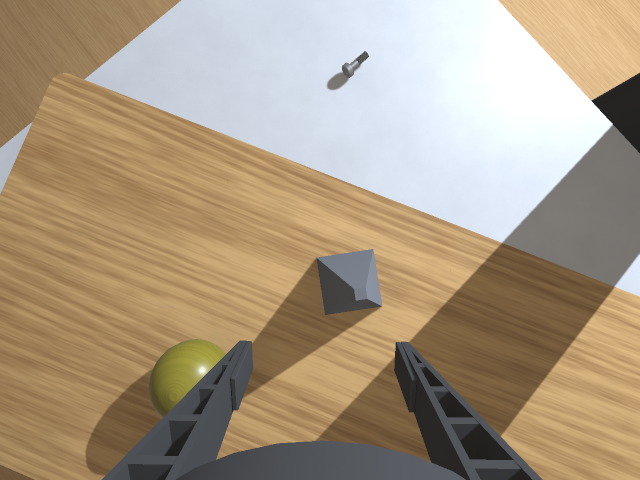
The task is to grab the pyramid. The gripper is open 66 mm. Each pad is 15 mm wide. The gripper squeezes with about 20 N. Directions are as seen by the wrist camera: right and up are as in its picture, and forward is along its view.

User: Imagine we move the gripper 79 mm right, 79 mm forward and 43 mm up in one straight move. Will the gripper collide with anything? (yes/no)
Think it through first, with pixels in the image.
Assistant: Path of the gripper's tip: [323, 355] to [431, 254]
Height above the table: 115 mm to 37 mm
After 73 mm, a finger hits the pyramid at [346, 282].
Answer: yes
